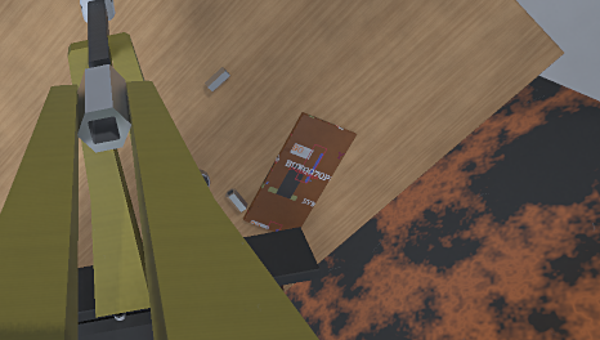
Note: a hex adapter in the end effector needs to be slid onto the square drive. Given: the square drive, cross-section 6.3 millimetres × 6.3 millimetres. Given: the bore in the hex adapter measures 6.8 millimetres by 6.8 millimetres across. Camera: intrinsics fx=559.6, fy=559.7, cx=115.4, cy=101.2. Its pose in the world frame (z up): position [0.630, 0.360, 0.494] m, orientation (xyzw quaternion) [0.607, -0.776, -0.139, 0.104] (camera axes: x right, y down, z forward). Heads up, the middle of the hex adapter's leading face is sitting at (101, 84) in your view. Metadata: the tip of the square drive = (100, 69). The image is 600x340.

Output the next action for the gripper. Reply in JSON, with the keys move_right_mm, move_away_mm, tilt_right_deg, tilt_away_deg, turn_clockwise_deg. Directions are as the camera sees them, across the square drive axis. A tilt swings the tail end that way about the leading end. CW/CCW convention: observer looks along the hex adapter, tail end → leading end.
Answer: {"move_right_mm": 0.0, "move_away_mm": 0.1, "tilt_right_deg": 0, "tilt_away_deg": 0, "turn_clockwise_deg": 0}
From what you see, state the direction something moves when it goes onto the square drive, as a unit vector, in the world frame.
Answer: [0.18, 0.01, -0.98]
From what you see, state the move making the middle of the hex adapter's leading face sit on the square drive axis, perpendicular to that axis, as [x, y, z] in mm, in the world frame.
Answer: [-0.1, 0.0, 0.0]
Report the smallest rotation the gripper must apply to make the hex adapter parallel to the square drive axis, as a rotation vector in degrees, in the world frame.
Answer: [0, 0, 0]
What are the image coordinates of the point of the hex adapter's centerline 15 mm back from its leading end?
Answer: (103, 112)
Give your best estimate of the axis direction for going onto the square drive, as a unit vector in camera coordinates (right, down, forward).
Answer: [-0.05, -0.50, 0.87]
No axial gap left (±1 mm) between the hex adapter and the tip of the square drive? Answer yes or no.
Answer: No
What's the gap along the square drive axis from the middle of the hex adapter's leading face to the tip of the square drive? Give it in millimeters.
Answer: 9.4 mm
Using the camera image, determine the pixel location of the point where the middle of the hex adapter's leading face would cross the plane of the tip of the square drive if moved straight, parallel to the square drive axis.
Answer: (100, 69)
